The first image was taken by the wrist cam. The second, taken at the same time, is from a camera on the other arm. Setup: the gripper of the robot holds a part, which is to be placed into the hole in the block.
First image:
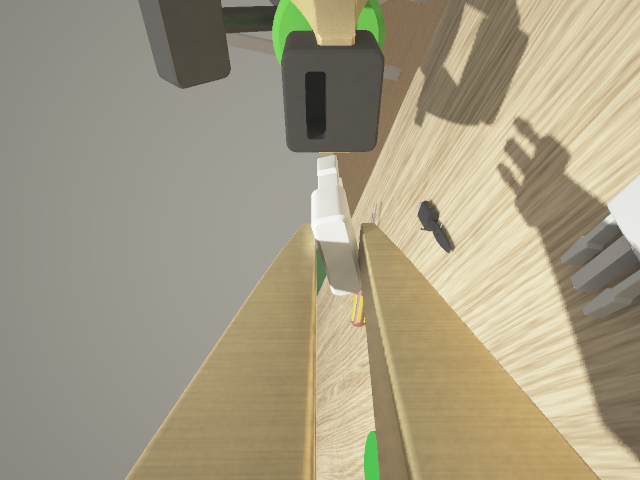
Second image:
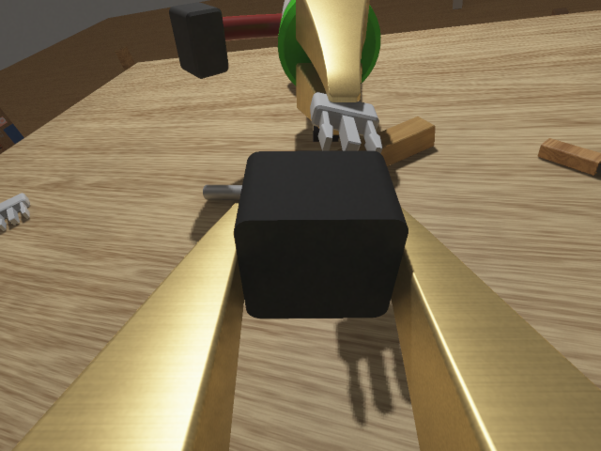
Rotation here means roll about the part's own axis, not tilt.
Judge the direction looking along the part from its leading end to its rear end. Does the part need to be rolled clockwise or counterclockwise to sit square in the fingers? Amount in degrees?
12.9 degrees counterclockwise

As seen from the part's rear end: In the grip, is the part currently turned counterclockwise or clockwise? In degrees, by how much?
12.9 degrees counterclockwise

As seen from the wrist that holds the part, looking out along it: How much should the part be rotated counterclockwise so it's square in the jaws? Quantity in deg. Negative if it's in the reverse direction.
-12.9

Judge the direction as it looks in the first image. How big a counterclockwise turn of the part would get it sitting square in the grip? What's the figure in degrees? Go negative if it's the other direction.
-12.9
